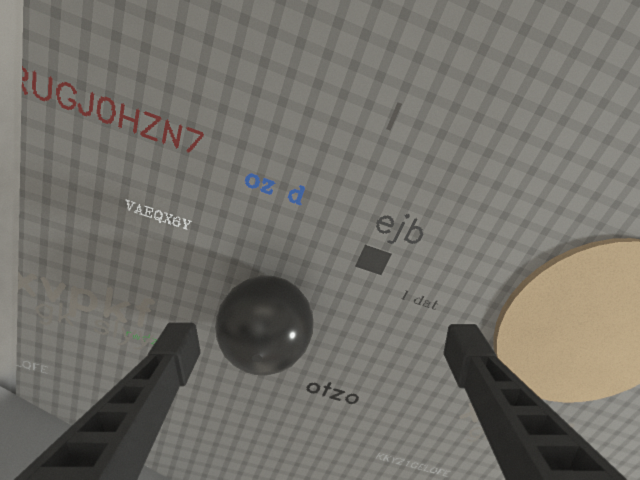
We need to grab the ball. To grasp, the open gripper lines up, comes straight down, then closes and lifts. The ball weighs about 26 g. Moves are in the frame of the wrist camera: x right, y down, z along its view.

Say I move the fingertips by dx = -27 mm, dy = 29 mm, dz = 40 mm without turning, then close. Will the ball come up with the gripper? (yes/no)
no

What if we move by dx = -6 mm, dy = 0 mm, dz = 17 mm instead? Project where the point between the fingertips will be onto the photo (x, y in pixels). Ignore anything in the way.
[305, 326]

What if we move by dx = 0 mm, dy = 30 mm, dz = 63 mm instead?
[321, 361]

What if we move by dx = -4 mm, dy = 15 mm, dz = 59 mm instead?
[312, 334]
